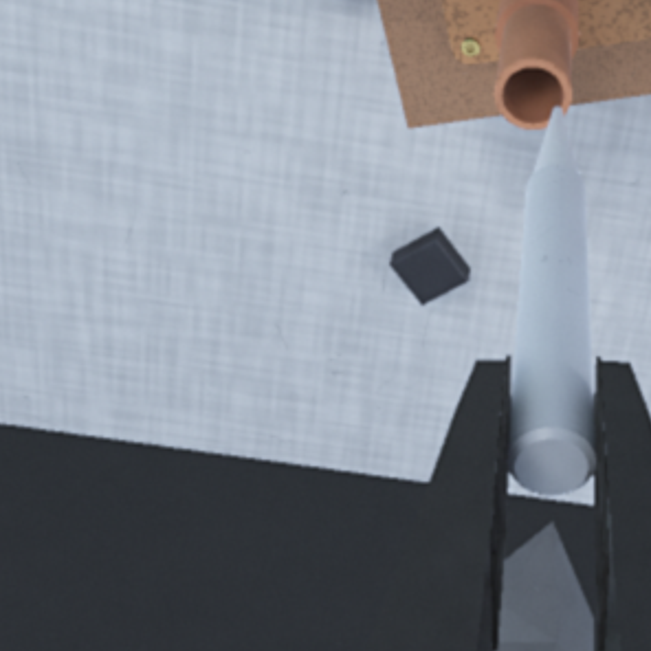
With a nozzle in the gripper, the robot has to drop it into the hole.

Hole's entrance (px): x=532, y=95
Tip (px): x=557, y=110
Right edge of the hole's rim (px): x=563, y=96
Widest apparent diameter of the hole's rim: 62 px
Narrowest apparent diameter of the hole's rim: 57 px
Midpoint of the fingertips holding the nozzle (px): x=552, y=400
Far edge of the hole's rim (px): x=531, y=123
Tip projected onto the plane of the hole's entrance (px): x=557, y=110
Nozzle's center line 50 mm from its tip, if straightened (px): x=555, y=221
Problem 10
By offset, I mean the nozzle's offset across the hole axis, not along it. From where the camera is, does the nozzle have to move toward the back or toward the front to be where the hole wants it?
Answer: front
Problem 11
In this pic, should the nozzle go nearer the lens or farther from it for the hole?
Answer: Nearer
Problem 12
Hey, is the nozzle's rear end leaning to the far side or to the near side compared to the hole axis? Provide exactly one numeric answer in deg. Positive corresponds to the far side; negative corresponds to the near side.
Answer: 0
